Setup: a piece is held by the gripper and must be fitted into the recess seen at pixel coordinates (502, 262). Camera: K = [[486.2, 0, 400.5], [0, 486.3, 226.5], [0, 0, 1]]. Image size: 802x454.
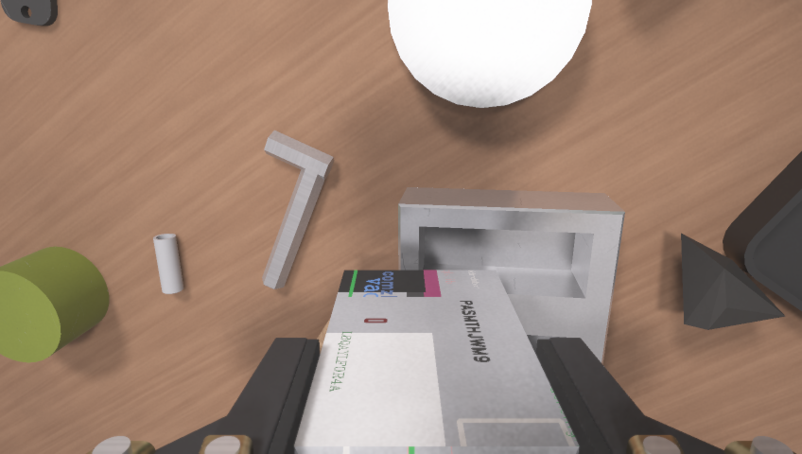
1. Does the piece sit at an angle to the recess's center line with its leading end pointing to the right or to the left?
Left
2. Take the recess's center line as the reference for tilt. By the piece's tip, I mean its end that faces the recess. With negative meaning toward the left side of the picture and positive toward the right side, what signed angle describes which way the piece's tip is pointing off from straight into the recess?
-7.6°
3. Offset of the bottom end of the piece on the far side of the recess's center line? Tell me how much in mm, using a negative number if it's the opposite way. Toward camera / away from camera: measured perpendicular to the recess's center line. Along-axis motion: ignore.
6
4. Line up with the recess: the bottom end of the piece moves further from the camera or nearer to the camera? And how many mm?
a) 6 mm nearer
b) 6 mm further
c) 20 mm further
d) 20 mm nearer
a
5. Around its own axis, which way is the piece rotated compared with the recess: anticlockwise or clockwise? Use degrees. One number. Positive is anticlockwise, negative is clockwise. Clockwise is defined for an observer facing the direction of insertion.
0.0
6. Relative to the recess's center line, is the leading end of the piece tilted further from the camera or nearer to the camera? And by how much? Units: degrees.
Nearer, 0.1°
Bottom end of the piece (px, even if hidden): (419, 289)
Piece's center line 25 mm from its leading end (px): (423, 332)
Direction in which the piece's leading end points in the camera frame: [0.00, -0.31, 0.95]
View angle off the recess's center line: 22.0°
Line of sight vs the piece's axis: 25.3°
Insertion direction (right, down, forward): [0.13, -0.30, 0.94]
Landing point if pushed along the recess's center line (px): (422, 276)
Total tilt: 7.6°
